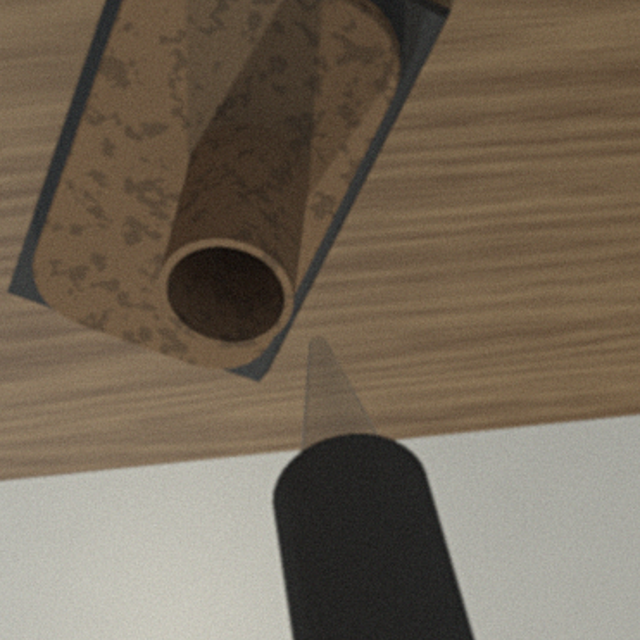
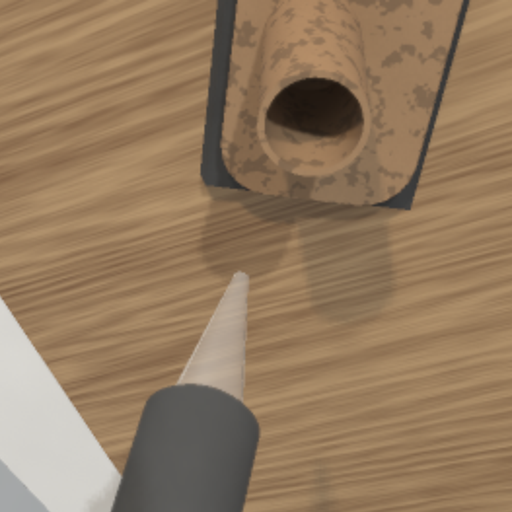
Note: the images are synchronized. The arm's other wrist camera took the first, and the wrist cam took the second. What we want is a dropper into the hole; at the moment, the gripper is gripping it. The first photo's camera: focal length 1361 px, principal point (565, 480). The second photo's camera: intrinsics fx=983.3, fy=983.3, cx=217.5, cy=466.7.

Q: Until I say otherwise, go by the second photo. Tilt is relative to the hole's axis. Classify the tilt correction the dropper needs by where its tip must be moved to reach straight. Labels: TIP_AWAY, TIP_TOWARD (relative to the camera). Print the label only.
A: TIP_AWAY

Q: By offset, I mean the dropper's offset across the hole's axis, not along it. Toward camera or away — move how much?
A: 14 mm toward the camera.

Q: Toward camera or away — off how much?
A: 14 mm away from the camera.

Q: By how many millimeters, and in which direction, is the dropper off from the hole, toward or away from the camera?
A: 14 mm away from the camera

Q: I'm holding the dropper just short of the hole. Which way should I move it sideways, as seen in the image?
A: Right.

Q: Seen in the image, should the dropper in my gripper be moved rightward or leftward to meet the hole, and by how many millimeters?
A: Rightward, 12 mm

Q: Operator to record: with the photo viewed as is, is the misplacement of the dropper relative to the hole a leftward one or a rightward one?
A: Leftward

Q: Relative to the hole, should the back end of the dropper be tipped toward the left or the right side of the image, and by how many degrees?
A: Toward the right side, 9 degrees

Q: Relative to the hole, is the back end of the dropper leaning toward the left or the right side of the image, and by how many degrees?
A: Toward the left side, 9 degrees
